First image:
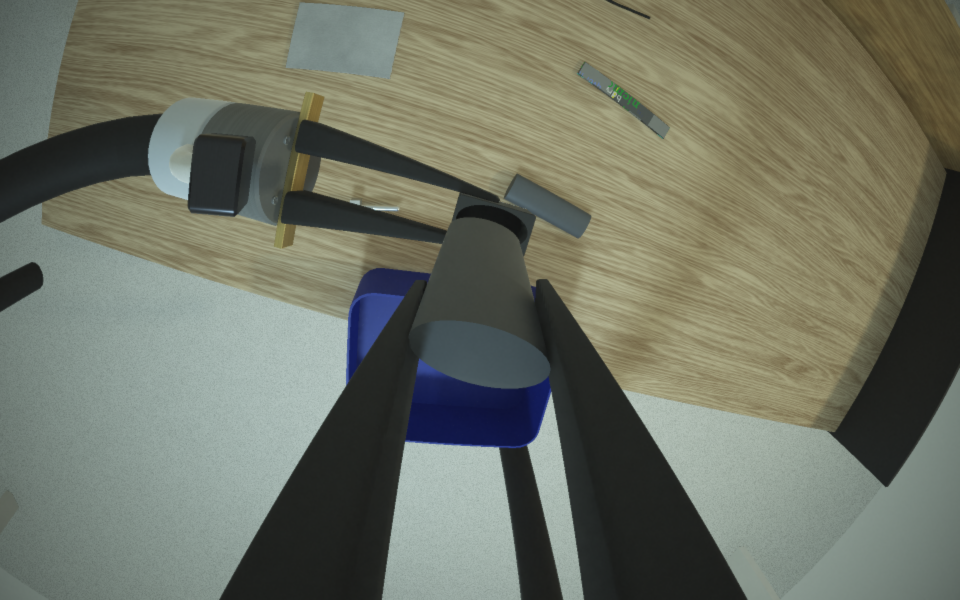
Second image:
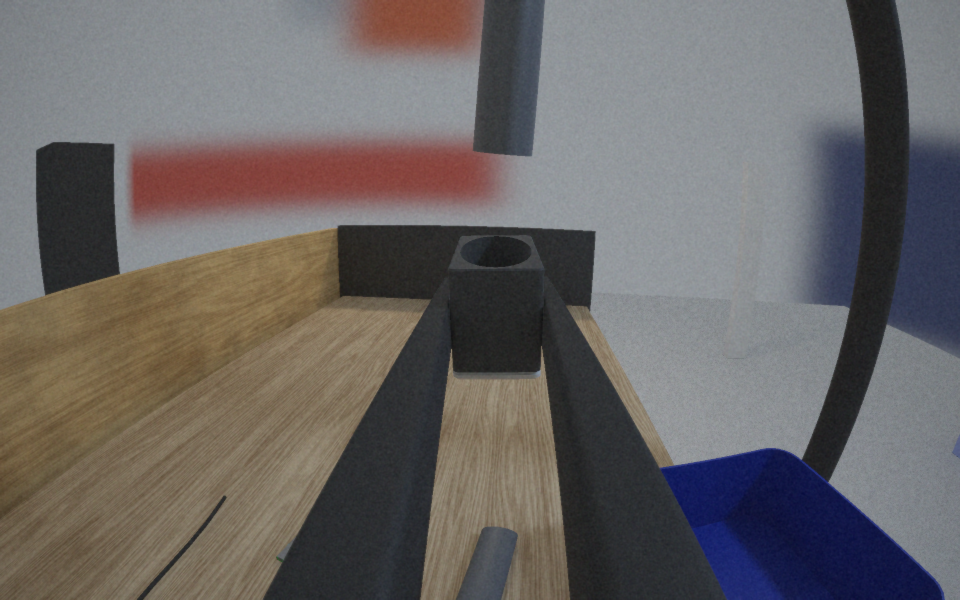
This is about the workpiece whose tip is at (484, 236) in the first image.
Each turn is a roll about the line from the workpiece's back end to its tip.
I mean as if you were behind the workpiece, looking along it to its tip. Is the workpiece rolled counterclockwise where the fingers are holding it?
no
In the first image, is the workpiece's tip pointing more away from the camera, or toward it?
away
